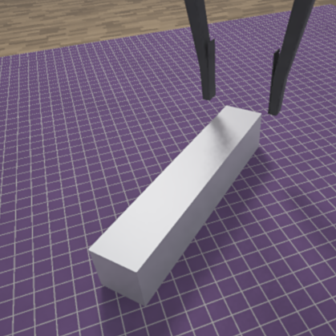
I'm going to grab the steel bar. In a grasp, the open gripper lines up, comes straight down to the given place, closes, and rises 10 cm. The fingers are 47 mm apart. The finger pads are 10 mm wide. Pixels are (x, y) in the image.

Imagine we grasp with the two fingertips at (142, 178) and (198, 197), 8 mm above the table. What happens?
A finger hits the steel bar on the way in.
